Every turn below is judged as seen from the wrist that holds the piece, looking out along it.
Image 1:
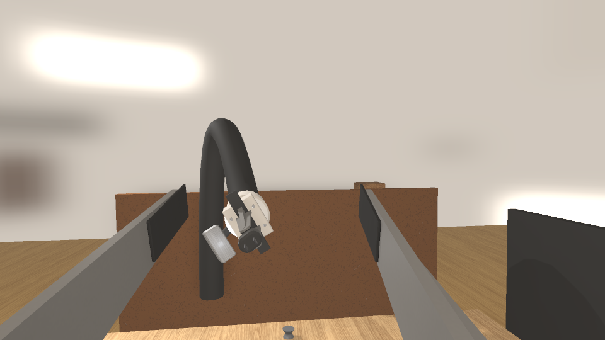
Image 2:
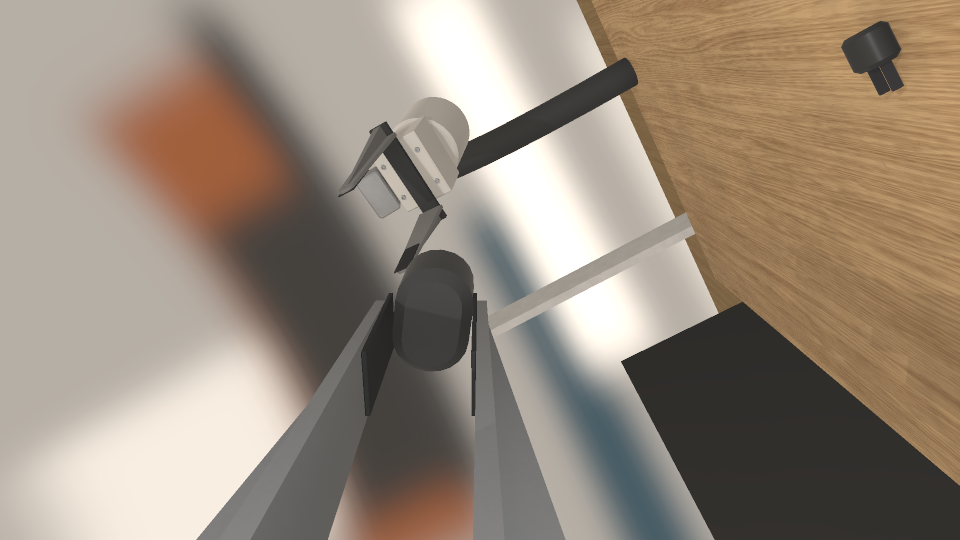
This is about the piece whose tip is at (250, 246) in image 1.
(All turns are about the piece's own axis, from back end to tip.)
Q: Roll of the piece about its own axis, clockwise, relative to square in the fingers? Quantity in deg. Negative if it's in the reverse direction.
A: 7
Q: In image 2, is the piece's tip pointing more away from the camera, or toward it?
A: away
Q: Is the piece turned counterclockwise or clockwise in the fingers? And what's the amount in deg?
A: clockwise, 7 deg
